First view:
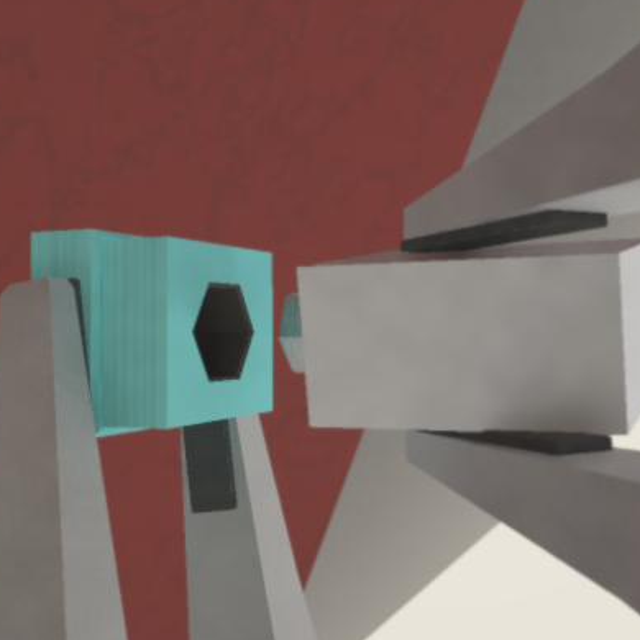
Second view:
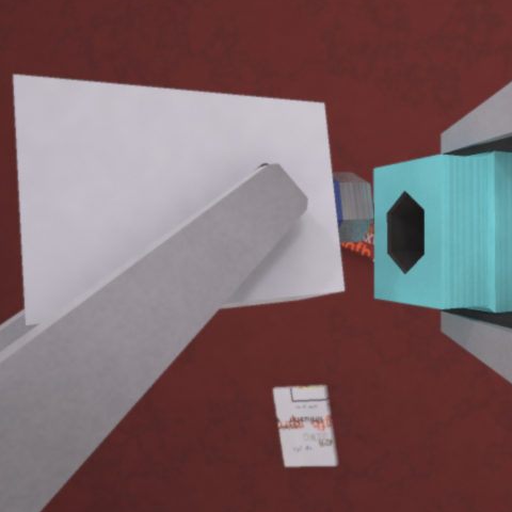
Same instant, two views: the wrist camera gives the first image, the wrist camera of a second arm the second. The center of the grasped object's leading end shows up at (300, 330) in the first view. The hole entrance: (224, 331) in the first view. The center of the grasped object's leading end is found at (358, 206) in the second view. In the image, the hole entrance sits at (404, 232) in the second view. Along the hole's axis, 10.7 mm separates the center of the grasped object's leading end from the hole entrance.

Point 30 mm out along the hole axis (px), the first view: (400, 329)
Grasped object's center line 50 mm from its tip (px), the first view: (609, 325)
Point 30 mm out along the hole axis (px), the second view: (263, 232)
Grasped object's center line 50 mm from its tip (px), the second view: (61, 212)
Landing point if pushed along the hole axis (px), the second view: (404, 208)
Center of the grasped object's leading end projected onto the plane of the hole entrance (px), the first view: (242, 331)
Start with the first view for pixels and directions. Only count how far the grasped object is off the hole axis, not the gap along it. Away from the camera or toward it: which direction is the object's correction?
Toward the camera.
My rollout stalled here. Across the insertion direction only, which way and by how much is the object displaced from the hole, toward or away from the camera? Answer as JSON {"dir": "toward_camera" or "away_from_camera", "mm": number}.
{"dir": "away_from_camera", "mm": 5.2}
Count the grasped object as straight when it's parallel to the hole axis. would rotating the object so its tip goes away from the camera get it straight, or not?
no
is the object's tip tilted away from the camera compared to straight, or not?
yes
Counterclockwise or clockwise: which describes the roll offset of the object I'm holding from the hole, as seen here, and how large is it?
Counterclockwise, 8.6°.
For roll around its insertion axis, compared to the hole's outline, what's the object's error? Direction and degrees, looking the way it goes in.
Counterclockwise 8.6°
